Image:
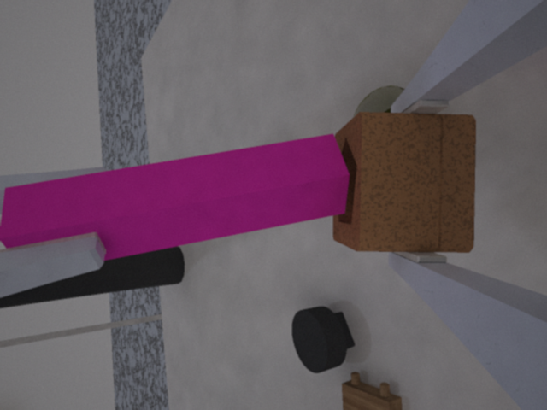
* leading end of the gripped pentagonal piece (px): [334, 173]
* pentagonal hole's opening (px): [345, 184]
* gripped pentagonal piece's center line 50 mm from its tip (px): [211, 195]
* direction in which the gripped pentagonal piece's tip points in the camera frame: [0.97, -0.18, 0.14]
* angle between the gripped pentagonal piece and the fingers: 0.0°
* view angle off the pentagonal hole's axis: 77.0°
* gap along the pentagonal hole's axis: 4.1 mm
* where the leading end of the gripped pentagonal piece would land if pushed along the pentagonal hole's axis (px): [345, 173]

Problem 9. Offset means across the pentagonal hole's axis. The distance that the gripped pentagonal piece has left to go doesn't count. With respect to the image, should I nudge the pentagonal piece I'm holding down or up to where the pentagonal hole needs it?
down

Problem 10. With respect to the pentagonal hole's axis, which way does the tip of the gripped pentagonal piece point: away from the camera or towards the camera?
away

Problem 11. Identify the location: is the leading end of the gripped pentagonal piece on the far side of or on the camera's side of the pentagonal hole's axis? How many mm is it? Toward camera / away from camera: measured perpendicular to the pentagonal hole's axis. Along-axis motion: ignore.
far side, 0.5 mm

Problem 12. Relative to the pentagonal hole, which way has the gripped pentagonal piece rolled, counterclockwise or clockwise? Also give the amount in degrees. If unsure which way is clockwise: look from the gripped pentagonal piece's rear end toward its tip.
clockwise, 24.7°

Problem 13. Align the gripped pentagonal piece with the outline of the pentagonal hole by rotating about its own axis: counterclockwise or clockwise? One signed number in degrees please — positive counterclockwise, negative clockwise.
24.7

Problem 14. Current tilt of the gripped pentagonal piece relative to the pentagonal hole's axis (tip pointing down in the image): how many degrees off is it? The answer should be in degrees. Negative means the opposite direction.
-11.0

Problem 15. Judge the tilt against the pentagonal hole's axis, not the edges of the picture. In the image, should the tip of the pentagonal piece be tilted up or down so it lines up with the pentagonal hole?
down
